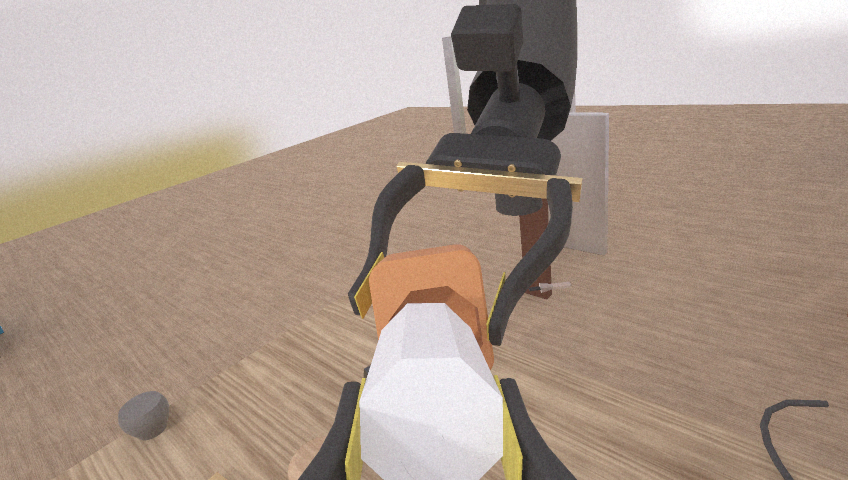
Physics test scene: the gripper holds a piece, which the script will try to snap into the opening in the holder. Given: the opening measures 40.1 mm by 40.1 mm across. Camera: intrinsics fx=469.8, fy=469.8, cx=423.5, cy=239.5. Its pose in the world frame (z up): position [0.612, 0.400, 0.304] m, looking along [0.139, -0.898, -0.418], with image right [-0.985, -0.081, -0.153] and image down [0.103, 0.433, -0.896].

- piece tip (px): (426, 347)
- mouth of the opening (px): (435, 332)
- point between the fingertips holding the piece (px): (430, 402)
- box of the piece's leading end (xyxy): [381, 302, 471, 390]
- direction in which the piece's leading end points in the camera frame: [-0.01, -0.06, 1.00]
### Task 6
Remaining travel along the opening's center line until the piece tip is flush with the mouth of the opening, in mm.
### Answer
Hard to tell when looking along the axis: roughly 15 to 37 mm. A side view would help.
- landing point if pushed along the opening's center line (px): (427, 332)
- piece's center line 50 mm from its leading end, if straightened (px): (423, 396)
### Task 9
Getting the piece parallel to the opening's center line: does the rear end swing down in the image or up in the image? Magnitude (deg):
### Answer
0°
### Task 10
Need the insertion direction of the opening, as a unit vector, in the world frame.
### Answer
[0.11, -0.92, -0.36]
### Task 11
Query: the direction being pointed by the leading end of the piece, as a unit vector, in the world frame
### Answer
[0.14, -0.92, -0.36]
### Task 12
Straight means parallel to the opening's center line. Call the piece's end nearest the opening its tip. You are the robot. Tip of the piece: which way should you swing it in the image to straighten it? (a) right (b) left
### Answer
a
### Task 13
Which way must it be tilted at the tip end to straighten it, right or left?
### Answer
right
